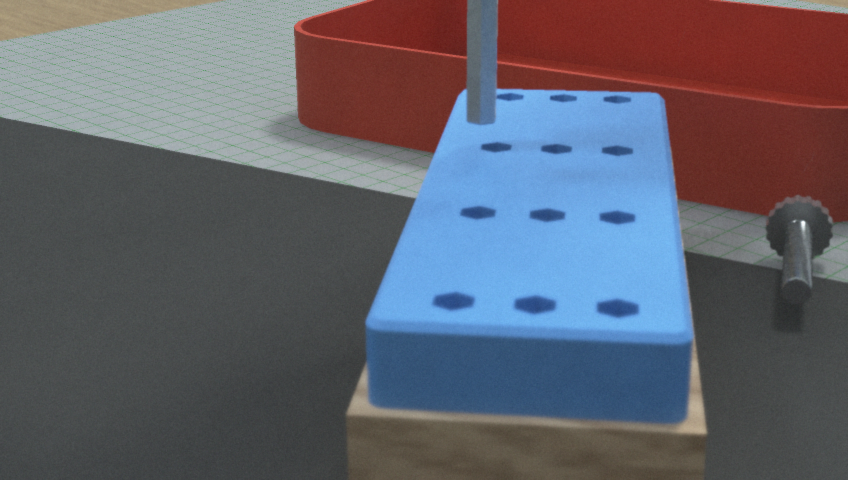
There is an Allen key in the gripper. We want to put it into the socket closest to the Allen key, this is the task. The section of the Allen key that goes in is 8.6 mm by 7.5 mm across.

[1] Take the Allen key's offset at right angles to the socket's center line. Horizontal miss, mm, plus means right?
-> -4.0 mm
